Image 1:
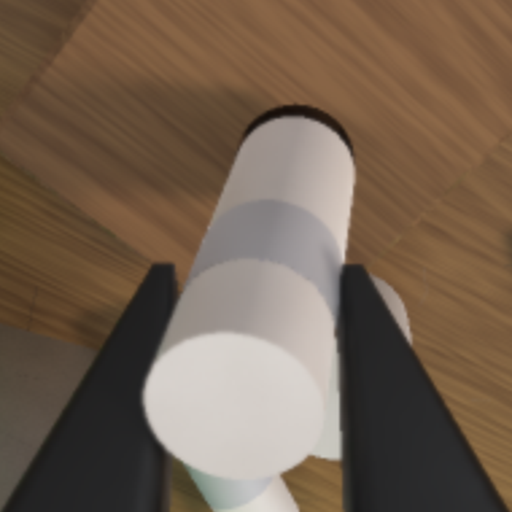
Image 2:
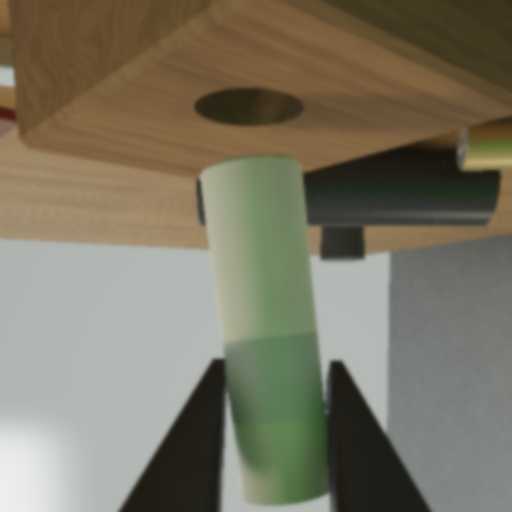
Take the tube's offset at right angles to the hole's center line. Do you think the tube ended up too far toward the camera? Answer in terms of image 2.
No
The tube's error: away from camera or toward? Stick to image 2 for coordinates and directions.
Away from the camera.
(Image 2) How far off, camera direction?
2.2 mm too far from the camera.
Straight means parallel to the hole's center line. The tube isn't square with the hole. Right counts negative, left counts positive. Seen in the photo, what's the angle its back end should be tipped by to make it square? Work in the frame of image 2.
6°
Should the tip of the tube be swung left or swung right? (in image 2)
It should be swung right.
